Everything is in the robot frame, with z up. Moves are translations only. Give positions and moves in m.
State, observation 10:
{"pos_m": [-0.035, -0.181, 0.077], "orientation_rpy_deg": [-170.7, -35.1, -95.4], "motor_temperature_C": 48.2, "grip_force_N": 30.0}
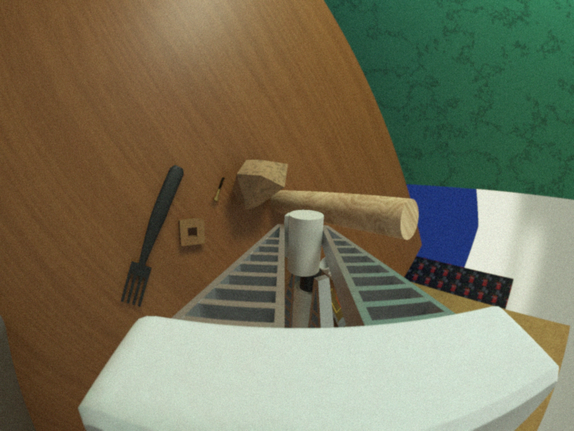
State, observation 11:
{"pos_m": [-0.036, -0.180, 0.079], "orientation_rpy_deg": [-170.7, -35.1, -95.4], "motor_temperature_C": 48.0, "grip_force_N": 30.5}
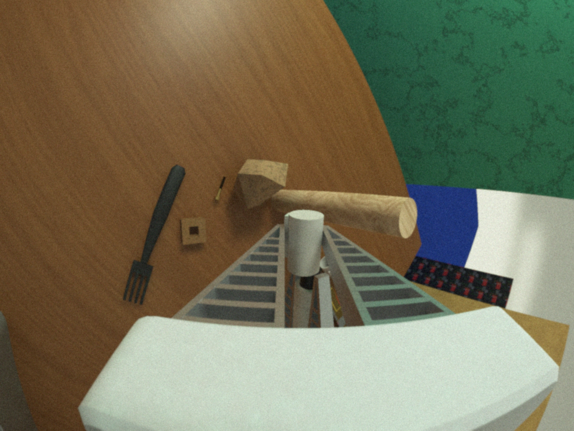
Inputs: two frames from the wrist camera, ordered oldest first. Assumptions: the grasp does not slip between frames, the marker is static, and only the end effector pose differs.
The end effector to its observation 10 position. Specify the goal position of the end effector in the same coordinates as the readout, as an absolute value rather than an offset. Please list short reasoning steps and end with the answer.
Now at [-0.036, -0.180, 0.079]
Move by [0.001, -0.001, -0.002]
x: -0.036 + 0.001 = -0.035
y: -0.180 - 0.001 = -0.181
z: 0.079 - 0.002 = 0.077
Answer: [-0.035, -0.181, 0.077]

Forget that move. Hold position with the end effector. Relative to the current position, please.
[0.000, 0.000, 0.000]

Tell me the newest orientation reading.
[-170.7, -35.1, -95.4]
